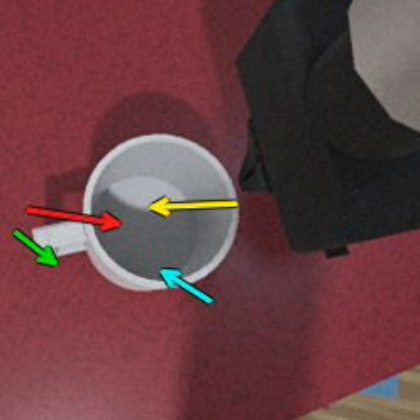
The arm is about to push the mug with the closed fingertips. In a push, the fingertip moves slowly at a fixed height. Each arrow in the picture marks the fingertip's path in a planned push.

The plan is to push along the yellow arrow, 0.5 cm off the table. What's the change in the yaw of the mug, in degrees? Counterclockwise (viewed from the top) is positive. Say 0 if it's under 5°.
12
